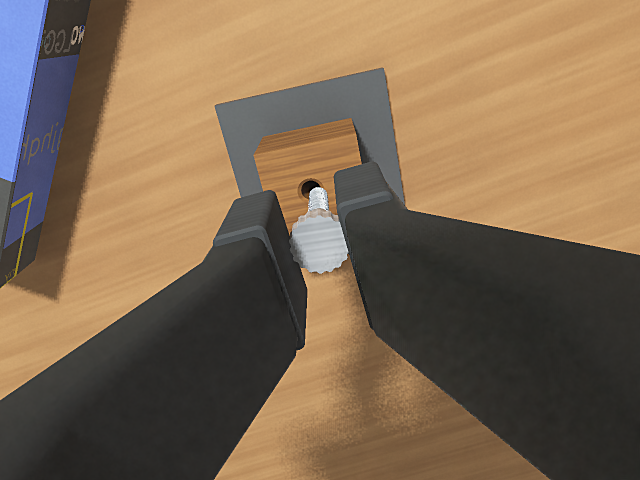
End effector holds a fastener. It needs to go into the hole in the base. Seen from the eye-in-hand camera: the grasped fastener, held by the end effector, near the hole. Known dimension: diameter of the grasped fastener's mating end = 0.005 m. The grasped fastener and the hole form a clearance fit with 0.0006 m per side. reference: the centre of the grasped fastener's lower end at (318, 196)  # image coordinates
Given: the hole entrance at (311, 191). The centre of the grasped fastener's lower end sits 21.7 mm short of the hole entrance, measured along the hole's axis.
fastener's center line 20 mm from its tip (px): (319, 220)
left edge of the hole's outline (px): (301, 190)
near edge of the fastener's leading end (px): (318, 187)
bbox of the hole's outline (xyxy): [301, 181, 321, 200]
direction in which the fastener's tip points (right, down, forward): [-0.01, -0.35, 0.94]
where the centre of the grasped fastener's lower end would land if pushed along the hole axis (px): (318, 172)

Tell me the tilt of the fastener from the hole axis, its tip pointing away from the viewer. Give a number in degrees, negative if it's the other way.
3.0

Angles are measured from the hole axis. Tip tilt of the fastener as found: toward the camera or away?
As found, the tip is tilted 3.0° away from the camera.

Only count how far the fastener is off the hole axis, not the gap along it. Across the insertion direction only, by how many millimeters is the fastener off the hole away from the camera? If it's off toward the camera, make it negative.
-6 mm
